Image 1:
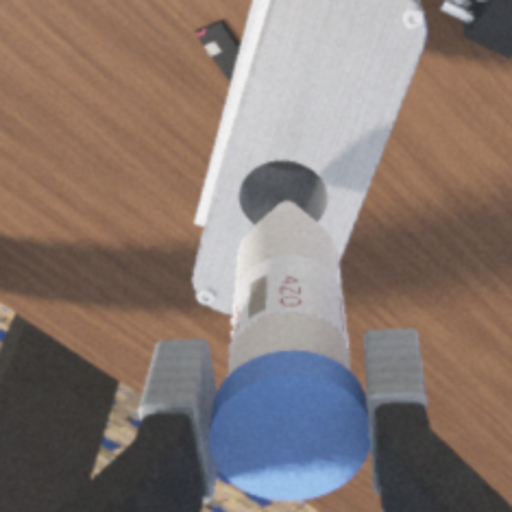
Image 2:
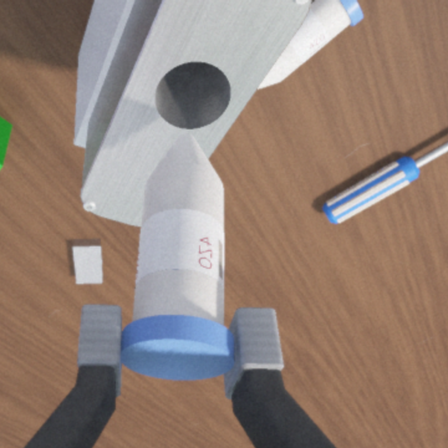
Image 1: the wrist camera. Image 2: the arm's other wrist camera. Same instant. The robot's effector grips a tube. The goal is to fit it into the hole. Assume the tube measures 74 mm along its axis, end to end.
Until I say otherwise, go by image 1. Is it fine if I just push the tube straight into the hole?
No. Tilt the tube's rear end 3.0° left and 4.4° to the far side, pivoting on its tip. Move the tube 1.2 mm left and 5.7 mm to the far side. Then push it straight in.
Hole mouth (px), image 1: [283, 198]
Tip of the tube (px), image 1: [286, 211]
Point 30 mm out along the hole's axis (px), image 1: [276, 270]
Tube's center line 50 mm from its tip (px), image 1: [289, 344]
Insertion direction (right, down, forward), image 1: [0.02, -0.42, 0.91]
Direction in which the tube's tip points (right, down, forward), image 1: [-0.04, -0.35, 0.93]
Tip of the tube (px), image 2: [185, 140]
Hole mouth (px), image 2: [192, 97]
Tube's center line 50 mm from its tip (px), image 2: [179, 276]
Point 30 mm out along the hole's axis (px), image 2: [197, 162]
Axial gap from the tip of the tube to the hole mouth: 14.0 mm
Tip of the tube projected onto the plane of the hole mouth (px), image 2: [184, 112]
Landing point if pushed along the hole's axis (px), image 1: [289, 181]
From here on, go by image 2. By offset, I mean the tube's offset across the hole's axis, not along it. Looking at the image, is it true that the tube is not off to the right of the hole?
Yes
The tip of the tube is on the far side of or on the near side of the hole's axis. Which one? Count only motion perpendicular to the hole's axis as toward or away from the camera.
Far side
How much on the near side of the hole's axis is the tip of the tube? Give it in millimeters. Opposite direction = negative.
-5.0
